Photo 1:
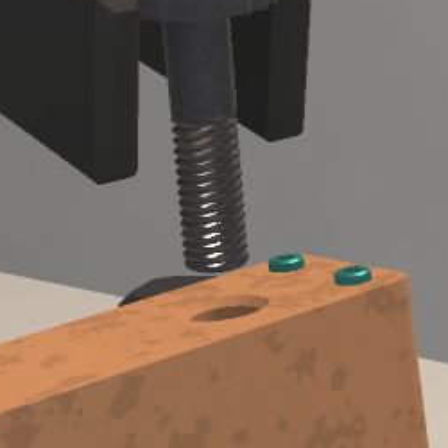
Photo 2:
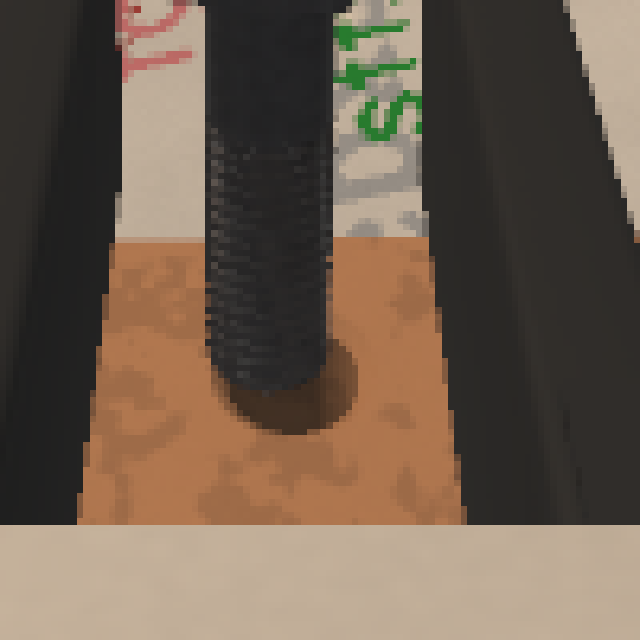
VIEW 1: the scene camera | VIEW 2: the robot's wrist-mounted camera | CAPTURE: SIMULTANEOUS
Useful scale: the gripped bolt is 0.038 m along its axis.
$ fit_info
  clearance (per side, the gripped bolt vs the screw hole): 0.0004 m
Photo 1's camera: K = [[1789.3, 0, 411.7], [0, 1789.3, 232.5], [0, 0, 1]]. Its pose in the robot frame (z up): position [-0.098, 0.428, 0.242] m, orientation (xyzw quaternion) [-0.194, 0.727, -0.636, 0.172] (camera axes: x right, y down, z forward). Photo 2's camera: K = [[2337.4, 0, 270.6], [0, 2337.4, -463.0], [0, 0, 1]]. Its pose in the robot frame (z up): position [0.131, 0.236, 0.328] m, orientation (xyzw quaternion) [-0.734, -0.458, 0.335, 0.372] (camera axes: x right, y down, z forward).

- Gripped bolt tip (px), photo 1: (216, 262)
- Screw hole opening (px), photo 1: (223, 308)
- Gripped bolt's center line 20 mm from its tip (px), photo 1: (202, 102)
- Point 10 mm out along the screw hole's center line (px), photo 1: (211, 227)
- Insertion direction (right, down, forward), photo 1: [0.12, 0.97, 0.23]
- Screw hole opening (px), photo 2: (292, 368)
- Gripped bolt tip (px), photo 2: (268, 350)
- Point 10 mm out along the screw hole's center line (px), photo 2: (293, 259)
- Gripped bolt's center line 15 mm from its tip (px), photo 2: (269, 157)
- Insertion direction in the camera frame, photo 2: [0.00, 0.86, 0.50]
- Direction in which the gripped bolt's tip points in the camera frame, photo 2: [0.00, 0.92, 0.39]
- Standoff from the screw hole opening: 0.49 cm
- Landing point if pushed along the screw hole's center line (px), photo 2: (268, 402)
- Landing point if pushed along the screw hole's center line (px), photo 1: (222, 301)
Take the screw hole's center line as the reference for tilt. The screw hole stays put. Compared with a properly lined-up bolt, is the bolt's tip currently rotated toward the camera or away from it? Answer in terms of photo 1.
The tip is rotated 6° away from the camera.
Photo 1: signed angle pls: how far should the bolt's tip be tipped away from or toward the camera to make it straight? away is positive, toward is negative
-6°
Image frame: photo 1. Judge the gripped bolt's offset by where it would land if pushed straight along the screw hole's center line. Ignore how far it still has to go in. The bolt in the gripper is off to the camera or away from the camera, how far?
Away from the camera, 3.2 mm.
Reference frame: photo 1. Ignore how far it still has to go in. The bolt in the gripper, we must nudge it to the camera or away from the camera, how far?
To the camera, 3.2 mm.
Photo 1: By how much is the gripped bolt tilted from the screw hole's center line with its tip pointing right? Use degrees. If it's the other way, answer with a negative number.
-3
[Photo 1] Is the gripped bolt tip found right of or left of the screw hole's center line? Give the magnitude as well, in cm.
0.00 cm
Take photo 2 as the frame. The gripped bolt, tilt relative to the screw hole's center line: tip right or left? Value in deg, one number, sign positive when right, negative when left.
0
